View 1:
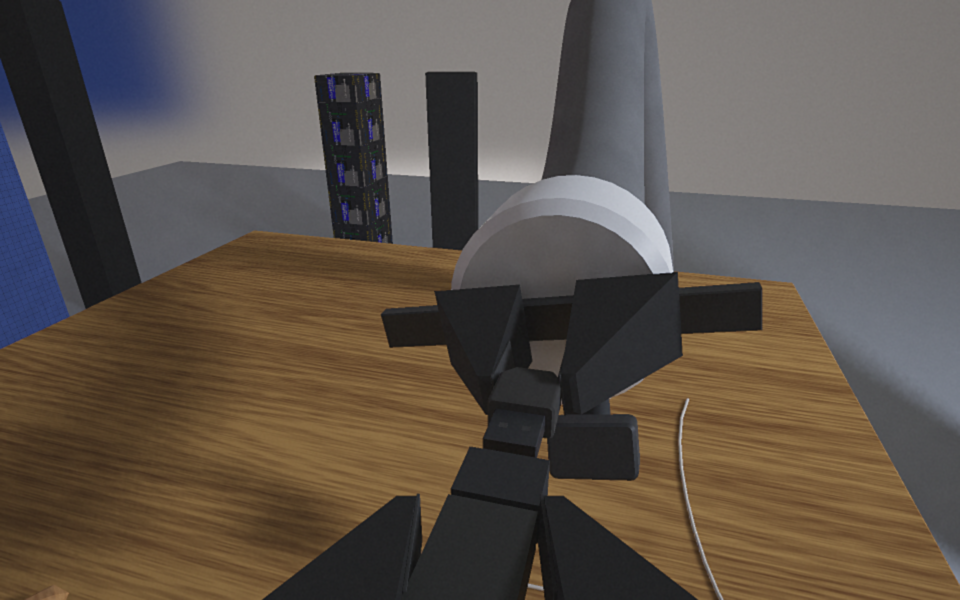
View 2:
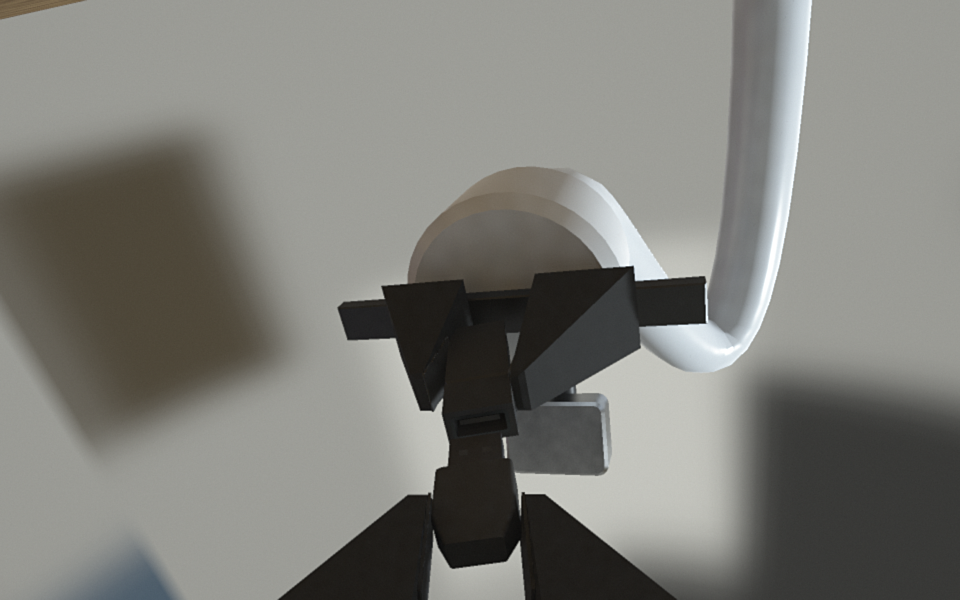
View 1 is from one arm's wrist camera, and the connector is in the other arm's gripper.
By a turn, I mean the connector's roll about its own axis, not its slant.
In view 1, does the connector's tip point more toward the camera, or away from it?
toward
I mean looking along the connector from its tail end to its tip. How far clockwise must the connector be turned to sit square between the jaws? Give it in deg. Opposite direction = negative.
10
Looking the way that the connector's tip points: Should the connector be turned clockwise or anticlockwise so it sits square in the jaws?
clockwise
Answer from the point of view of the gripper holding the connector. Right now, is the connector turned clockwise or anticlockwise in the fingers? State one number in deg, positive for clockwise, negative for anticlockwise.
-10
